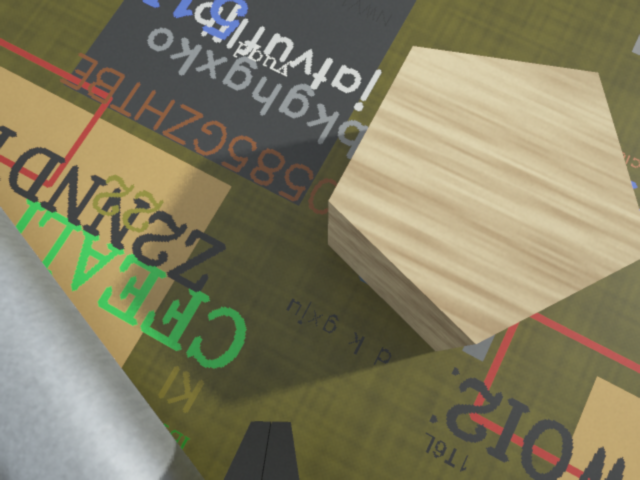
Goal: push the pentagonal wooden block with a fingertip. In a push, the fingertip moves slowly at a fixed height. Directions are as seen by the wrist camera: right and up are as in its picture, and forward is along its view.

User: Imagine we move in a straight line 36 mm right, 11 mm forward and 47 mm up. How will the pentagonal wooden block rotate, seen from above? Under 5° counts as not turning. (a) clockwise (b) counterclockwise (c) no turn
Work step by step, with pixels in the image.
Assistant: The push goes from (272, 435) to (447, 191).
In the image, it goes mostly up.
The center of mass is at (468, 205). Projected to the push's height, it's at (471, 202).
The push's line passes left of the center of mass.
Pushing up, left of the center of mass, turns it clockwise.
Answer: a

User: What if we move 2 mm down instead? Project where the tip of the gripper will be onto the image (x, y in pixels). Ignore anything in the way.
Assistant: (272, 445)

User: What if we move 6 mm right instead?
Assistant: (302, 435)

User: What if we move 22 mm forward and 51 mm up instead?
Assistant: (280, 179)
